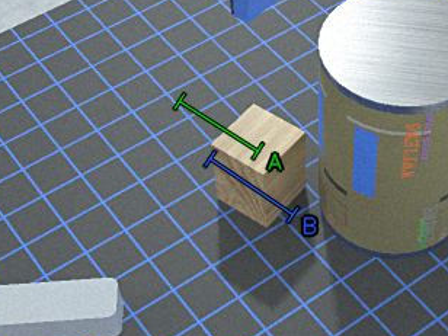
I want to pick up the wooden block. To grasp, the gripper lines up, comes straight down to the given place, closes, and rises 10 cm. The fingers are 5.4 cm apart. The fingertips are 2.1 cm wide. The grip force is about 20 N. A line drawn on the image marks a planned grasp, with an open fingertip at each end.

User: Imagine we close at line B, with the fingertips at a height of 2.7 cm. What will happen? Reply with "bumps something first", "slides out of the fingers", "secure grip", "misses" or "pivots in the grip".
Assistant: secure grip
